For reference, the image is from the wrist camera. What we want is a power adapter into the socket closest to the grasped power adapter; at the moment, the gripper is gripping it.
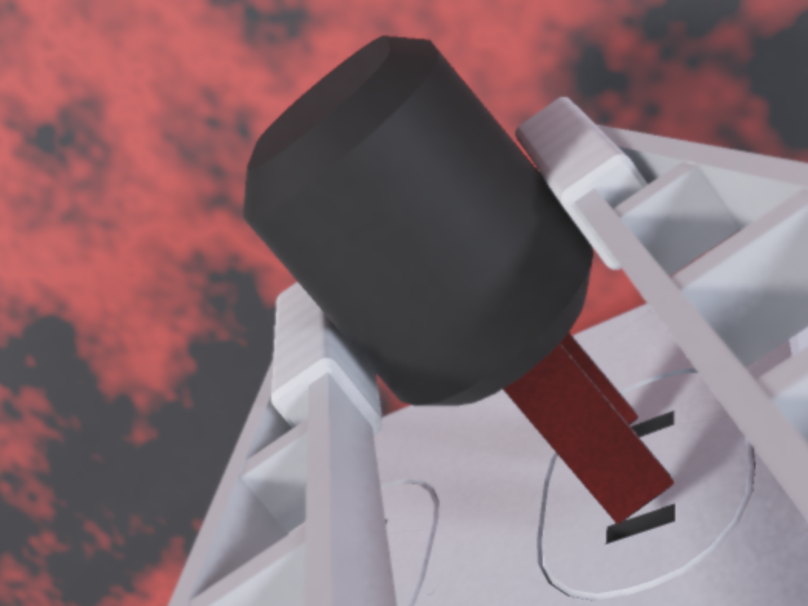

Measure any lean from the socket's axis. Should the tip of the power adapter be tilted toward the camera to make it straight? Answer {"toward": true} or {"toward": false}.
{"toward": false}
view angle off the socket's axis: 56°
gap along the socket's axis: 2.1 mm
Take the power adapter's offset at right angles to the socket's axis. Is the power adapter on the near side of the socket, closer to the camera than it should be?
Yes
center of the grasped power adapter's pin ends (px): (628, 466)
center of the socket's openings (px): (641, 474)
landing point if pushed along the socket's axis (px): (641, 483)
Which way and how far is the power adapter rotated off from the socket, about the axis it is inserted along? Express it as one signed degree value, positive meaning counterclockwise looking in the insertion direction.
+20°
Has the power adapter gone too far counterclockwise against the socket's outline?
Yes
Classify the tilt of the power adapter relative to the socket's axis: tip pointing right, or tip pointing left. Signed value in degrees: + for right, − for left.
3
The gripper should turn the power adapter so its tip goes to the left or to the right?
So the tip goes to the left.
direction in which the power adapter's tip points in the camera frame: [0.64, 0.76, 0.08]
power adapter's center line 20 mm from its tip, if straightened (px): (507, 304)
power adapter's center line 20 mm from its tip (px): (494, 306)
